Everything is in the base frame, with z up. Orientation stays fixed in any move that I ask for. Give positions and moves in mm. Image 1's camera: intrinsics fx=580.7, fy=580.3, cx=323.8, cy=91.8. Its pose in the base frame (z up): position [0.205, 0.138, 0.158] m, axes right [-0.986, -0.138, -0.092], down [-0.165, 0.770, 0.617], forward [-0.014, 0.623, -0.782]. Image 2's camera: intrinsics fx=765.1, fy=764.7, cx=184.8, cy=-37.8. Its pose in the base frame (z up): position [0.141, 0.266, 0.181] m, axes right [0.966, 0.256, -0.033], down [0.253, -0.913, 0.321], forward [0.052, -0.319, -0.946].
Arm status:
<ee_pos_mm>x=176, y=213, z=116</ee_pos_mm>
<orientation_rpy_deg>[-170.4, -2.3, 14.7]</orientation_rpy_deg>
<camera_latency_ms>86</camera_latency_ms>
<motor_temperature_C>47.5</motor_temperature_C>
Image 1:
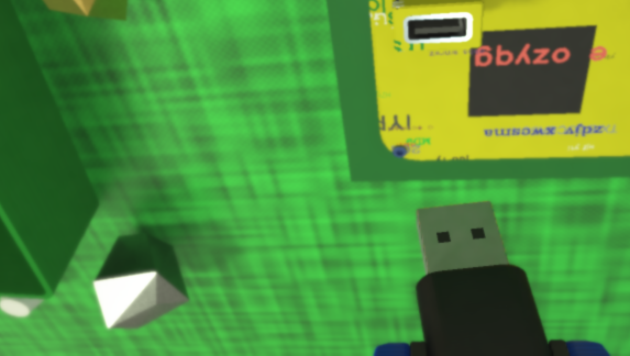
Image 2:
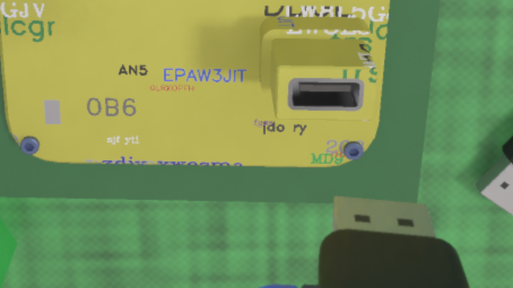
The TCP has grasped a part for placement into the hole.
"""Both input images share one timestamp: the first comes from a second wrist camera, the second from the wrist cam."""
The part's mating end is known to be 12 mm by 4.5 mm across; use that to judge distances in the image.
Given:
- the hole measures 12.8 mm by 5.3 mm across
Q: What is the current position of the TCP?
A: x=176, y=213, z=116

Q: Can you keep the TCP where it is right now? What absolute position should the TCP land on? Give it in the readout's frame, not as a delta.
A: x=176, y=213, z=116

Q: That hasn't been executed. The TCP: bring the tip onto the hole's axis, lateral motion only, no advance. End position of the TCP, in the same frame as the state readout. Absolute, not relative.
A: x=177, y=206, z=116
